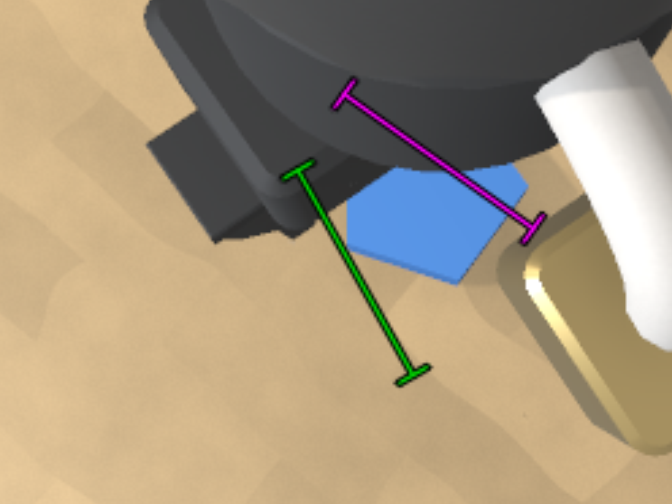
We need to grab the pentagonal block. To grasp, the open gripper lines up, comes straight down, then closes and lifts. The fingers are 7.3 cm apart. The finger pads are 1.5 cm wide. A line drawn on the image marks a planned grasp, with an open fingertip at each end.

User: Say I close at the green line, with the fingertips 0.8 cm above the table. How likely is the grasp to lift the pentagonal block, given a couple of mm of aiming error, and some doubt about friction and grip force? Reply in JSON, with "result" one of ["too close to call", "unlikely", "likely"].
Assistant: {"result": "unlikely"}
